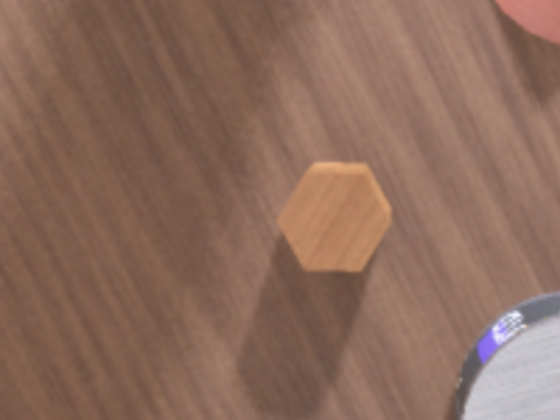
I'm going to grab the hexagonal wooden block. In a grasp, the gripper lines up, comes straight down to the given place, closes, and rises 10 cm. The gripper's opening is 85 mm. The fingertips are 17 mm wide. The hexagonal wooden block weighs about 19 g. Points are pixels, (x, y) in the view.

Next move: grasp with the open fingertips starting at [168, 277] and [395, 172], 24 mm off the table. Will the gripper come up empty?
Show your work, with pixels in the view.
Way in: clear.
The fingers overlap it by 12 mm from their tips.
Width at the pads: 32 mm
Once gripped, the pads press on it head-on.
Weight: about 19 g
Center of mass: [337, 214], 6 mm horizontally from the middle of where it's gripped
The pads can hold that.
Answer: No
